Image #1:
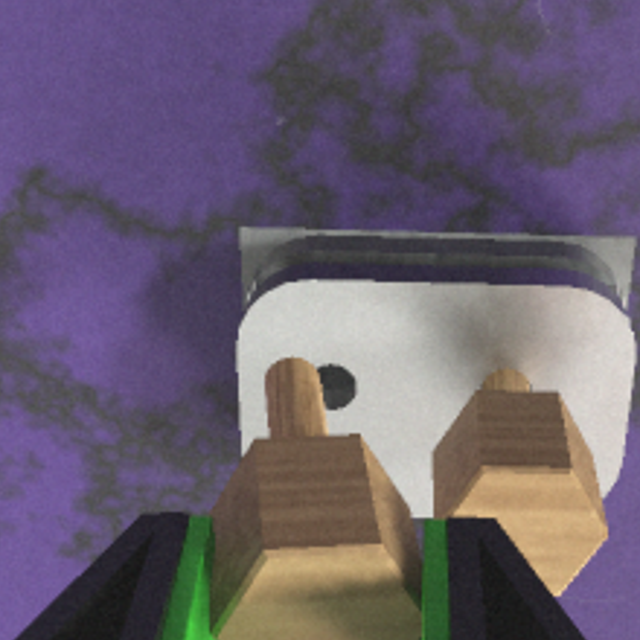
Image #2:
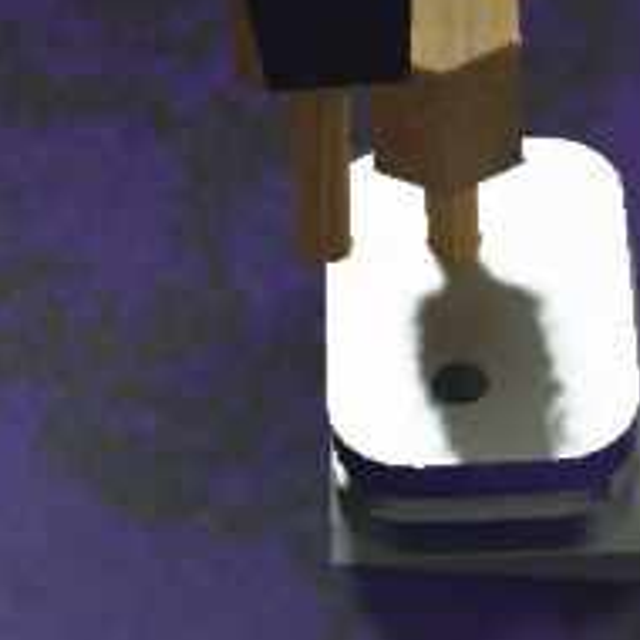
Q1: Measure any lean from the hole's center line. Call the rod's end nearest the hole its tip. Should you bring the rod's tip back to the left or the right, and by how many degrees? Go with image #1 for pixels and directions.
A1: The right, 8°
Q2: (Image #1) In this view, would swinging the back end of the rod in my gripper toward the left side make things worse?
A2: No
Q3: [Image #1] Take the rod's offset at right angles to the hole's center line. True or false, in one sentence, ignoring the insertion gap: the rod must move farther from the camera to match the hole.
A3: True, it must move farther from the camera.
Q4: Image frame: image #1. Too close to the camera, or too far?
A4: Too close.
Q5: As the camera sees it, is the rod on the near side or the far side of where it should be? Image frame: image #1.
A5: the near side
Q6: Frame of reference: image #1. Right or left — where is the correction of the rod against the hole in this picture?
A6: Right
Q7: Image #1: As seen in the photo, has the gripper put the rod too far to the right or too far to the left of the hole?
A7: It has put it too far to the left.
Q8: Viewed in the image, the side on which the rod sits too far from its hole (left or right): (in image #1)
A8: Left
